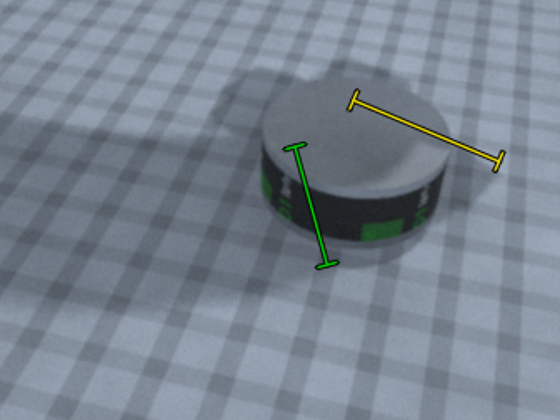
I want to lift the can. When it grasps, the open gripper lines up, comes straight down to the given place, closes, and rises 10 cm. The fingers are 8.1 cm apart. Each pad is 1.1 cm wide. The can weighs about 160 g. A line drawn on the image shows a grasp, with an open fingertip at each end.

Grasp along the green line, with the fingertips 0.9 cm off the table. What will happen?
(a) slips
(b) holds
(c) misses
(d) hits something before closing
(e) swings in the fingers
d
